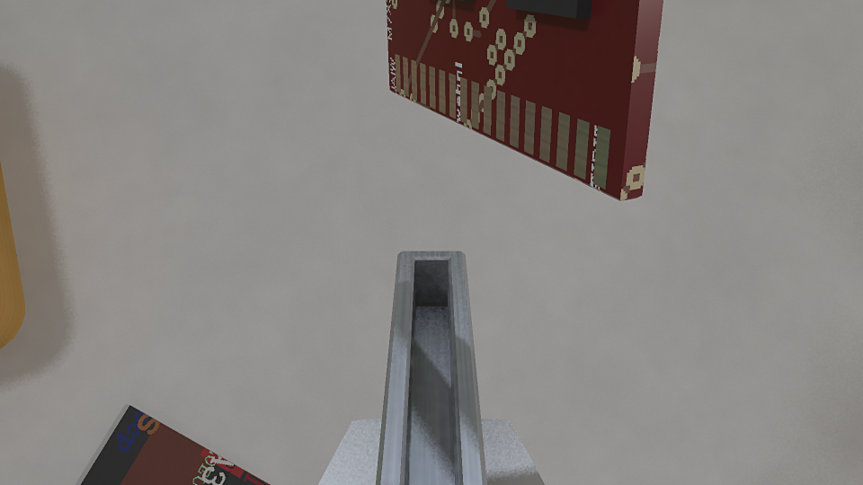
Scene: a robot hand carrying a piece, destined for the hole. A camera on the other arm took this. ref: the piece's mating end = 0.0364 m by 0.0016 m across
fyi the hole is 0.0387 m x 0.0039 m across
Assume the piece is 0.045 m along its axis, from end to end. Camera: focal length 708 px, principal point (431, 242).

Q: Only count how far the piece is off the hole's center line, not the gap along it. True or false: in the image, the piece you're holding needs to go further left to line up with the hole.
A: True
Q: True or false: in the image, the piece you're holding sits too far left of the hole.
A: False
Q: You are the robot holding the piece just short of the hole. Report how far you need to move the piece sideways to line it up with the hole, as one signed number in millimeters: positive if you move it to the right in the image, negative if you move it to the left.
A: -4 mm
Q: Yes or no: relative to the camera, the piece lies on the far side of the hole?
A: Yes
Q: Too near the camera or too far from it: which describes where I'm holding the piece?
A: Too far from it.
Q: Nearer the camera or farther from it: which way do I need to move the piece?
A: Nearer the camera.
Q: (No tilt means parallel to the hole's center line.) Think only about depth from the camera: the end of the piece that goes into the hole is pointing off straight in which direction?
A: Toward the camera
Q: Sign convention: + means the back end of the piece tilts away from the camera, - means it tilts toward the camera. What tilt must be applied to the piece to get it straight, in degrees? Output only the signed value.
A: -2
